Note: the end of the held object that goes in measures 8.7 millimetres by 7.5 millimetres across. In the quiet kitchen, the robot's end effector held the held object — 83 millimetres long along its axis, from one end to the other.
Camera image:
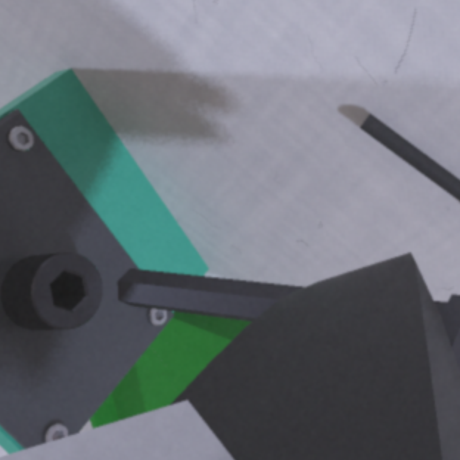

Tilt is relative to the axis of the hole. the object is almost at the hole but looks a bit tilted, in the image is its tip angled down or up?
its tip is angled up.

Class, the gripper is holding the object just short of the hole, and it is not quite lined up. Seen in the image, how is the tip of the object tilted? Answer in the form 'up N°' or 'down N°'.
up 8°

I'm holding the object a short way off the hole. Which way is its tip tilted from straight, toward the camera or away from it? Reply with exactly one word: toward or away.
toward

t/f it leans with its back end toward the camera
false

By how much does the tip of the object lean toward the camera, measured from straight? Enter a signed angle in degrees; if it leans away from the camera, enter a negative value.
6°
